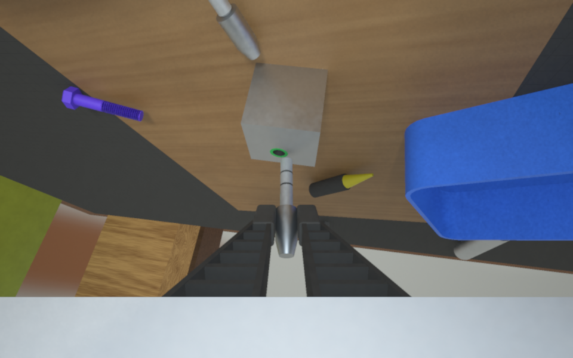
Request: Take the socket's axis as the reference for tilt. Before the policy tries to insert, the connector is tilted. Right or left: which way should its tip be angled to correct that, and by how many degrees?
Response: Right, 7 degrees
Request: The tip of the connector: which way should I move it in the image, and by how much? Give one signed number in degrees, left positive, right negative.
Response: -7°
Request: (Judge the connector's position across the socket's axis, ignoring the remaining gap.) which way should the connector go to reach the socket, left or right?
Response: left
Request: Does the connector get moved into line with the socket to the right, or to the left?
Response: left
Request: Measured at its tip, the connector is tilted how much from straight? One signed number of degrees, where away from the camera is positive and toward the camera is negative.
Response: +11°
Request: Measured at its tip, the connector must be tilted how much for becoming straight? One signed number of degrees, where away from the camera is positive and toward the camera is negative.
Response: -11°
